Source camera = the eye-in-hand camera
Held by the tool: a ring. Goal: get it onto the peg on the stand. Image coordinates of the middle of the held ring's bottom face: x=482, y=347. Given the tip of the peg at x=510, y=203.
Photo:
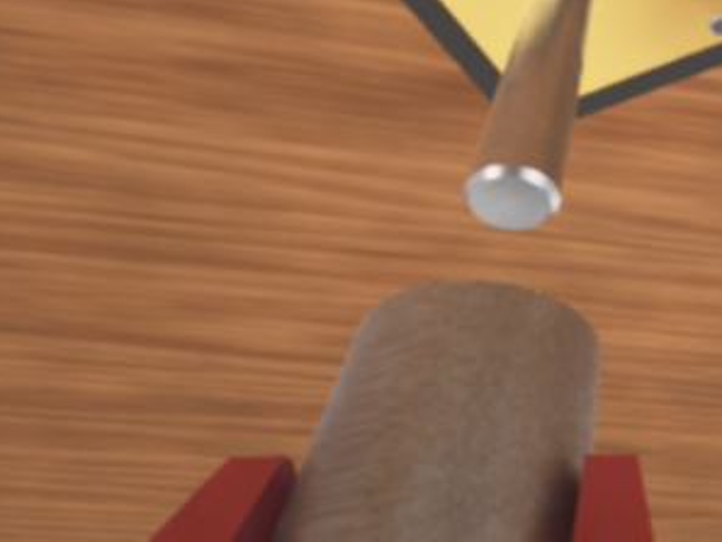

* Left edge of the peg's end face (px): x=469, y=196
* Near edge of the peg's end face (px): x=517, y=177
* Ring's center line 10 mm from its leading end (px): x=450, y=482
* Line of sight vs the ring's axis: 63 degrees
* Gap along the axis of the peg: 12 mm
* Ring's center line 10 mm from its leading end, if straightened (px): x=449, y=482
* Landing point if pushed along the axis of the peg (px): x=511, y=229

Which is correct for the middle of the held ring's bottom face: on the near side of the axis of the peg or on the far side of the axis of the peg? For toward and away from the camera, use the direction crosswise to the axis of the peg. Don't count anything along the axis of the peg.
Far side

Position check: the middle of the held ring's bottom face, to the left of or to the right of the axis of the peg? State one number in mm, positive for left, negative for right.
-1
